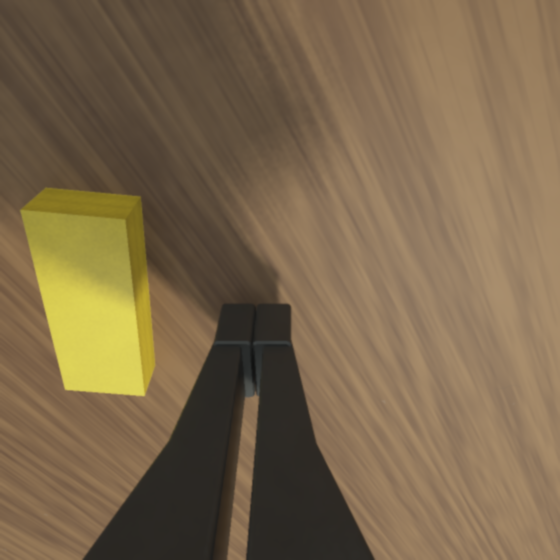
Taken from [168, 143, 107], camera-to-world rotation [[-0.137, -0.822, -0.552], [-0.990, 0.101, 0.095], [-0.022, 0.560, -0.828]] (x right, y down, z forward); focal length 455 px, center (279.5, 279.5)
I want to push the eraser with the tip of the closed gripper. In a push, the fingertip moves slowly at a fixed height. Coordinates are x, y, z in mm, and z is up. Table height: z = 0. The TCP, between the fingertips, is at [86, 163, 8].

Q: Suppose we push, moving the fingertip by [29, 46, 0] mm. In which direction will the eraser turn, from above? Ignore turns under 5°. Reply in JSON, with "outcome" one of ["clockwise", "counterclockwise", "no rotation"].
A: {"outcome": "counterclockwise"}
